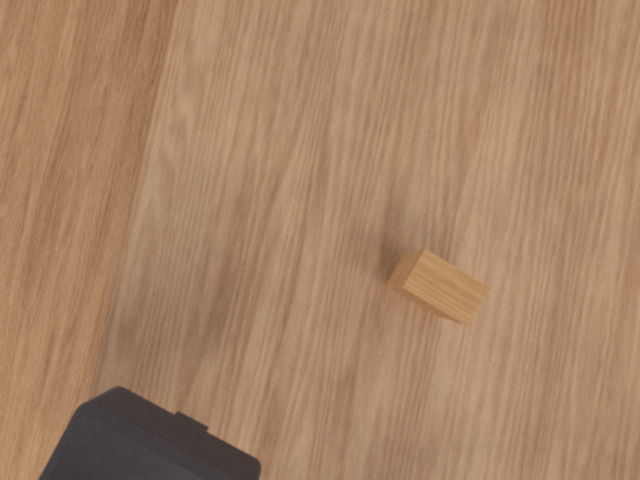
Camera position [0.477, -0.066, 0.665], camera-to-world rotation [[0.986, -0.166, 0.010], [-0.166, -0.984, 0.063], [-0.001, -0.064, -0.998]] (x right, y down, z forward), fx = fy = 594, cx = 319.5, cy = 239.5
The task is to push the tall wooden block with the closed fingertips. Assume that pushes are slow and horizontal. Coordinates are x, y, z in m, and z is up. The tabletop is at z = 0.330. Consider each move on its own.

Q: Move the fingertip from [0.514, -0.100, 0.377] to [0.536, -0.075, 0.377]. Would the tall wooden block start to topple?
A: Yes.

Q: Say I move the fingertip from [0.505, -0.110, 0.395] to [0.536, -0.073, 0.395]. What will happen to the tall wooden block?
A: It starts to tip over.
